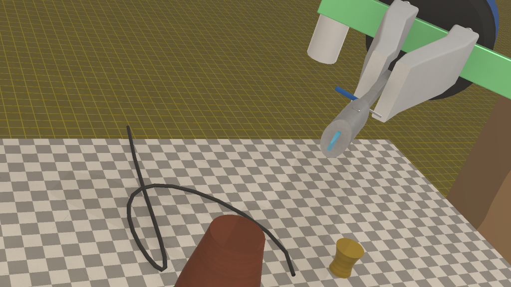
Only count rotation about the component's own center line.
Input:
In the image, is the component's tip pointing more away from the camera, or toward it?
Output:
Toward
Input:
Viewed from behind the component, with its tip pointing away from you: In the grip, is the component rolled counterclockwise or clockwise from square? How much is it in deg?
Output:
5° counterclockwise
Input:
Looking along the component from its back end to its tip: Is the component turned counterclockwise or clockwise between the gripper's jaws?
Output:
Counterclockwise
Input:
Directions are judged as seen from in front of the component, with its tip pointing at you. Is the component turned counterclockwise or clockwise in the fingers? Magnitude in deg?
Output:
5° clockwise
